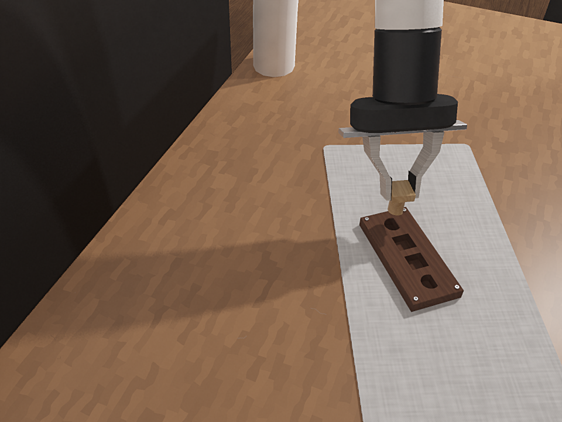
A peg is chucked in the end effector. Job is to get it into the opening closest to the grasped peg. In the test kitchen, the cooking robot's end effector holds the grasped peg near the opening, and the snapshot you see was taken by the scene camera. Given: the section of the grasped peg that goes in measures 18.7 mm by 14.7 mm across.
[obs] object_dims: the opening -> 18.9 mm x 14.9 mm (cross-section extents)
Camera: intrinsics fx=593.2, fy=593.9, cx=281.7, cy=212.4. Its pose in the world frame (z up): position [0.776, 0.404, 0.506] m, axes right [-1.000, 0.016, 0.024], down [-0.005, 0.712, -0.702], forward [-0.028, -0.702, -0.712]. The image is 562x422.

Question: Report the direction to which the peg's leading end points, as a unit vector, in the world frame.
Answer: [0.01, 0.04, -1.00]
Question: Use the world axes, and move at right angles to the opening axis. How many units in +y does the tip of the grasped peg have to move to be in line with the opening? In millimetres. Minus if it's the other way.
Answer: 2.2
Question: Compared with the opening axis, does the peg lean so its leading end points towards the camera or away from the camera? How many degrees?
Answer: towards, 3°
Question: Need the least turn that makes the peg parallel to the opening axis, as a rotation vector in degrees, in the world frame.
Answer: [-3, 1, 0]
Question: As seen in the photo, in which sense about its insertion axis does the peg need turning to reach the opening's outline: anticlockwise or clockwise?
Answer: anticlockwise
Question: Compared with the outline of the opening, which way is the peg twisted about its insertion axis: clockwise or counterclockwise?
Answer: It's twisted clockwise.
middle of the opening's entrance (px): [392, 224]
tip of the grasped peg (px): [395, 210]
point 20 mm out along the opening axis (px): [395, 211]
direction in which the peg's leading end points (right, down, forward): [-0.04, 0.73, 0.68]
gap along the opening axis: 19.8 mm
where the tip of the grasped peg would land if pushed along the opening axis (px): [392, 222]
